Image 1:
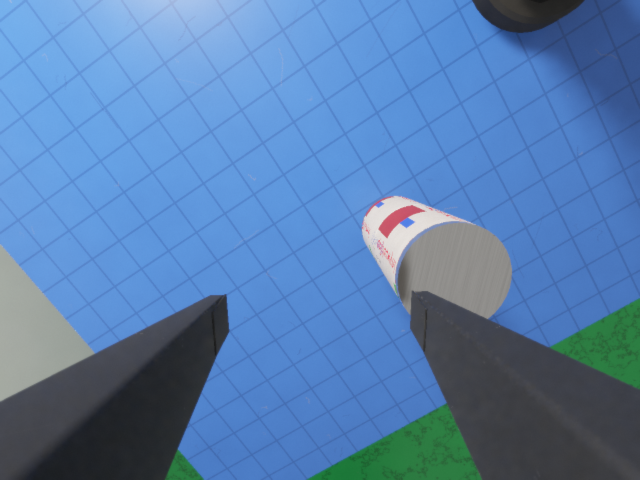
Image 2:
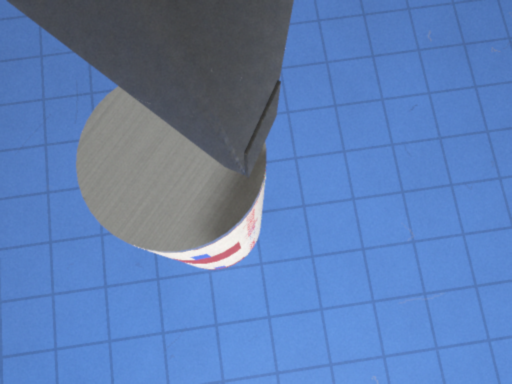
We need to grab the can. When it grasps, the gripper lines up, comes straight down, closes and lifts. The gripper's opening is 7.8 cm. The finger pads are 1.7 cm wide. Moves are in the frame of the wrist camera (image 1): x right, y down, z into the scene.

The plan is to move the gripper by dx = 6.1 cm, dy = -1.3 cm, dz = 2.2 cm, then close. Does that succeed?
Yes

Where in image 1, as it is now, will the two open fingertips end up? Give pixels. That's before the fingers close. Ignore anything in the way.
(365, 276) and (523, 273)

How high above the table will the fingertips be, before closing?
12.4 cm

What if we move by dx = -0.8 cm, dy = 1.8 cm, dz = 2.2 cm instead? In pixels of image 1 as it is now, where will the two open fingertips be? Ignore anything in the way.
(223, 339) and (382, 336)

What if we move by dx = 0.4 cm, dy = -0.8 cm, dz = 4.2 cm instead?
(255, 283) and (397, 280)

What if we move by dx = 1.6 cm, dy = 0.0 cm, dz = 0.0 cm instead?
(265, 312) and (447, 309)

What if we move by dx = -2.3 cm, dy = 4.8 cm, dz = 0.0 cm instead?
(173, 426) and (355, 422)
